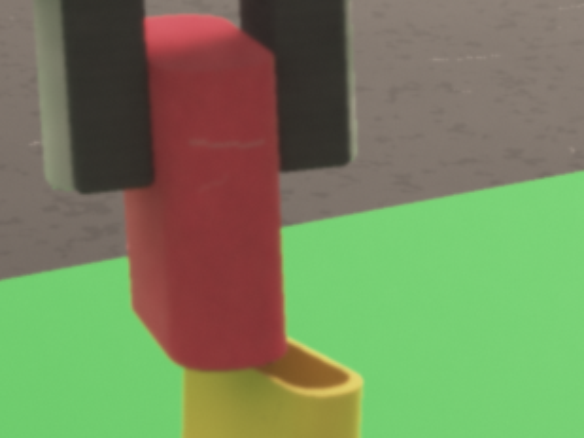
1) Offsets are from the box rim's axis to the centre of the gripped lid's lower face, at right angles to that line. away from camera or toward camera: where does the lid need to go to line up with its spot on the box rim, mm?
toward camera, 3.0 mm
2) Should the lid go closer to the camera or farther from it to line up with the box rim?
Closer
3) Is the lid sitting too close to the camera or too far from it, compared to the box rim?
Too far
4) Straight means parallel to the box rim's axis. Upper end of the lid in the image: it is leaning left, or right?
left
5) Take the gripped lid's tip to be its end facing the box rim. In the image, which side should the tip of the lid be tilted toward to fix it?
Left
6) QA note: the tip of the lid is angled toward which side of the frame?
Right
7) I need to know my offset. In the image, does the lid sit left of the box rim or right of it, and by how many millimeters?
Left of it, 6.8 mm
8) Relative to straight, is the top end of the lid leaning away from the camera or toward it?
It leans 3.1 degrees away from the camera.
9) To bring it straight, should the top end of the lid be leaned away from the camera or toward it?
Lean it 3.1 degrees toward the camera.
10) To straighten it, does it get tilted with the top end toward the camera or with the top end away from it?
Top toward
